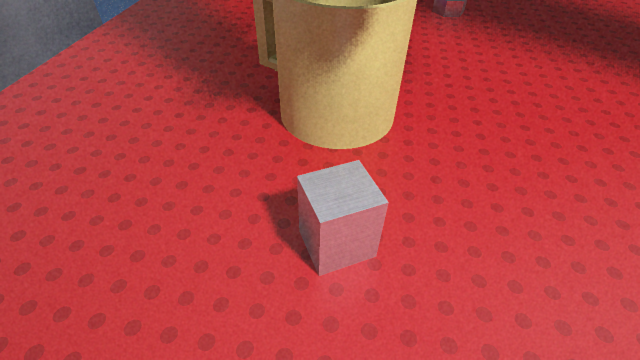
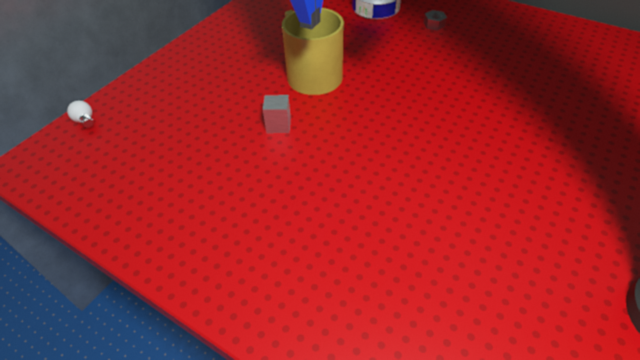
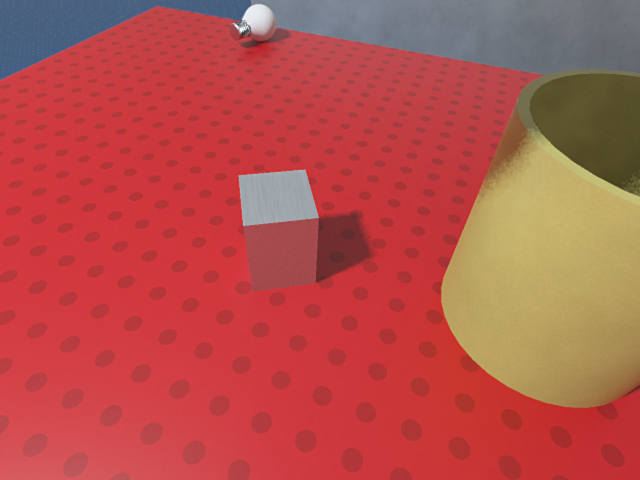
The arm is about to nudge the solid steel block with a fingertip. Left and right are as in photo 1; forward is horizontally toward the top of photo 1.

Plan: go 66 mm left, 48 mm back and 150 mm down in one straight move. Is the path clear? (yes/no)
no
